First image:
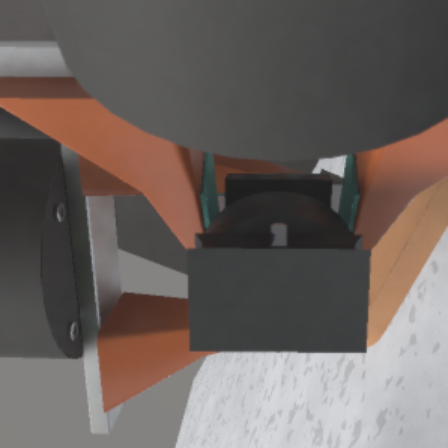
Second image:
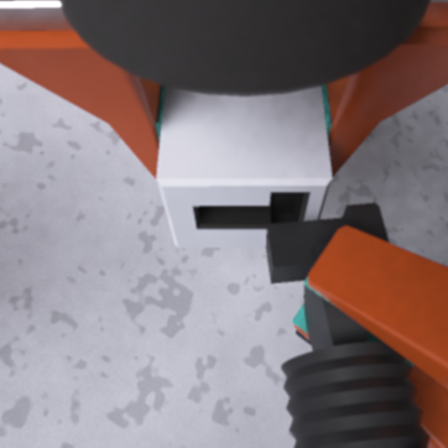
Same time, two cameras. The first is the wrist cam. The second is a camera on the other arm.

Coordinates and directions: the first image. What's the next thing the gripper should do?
Swing the held fitting's rear end 6° away from the camera, pivoting on its tip. Move the held fitting 16 mm away from the camera. Then guide it straight in.
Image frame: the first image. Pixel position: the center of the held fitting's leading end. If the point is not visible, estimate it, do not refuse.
(277, 221)
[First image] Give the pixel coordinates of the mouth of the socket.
(275, 277)
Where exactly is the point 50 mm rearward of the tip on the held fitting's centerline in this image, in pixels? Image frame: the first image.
(278, 289)
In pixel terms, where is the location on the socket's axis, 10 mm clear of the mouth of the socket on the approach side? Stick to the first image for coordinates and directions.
(275, 293)
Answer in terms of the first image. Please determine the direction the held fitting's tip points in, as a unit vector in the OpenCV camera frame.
[0.01, -0.24, 0.97]
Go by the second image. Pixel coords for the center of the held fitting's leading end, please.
(316, 228)
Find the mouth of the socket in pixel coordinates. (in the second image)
(249, 218)
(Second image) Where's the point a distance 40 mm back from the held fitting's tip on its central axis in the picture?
(354, 418)
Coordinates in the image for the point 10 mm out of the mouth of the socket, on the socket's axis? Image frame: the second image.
(250, 258)
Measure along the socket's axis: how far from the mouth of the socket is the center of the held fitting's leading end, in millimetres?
3 mm
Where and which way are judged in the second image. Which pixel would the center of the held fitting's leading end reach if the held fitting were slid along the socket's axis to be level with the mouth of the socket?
(315, 218)
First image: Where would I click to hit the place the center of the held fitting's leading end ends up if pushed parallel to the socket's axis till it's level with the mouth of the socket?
(277, 218)
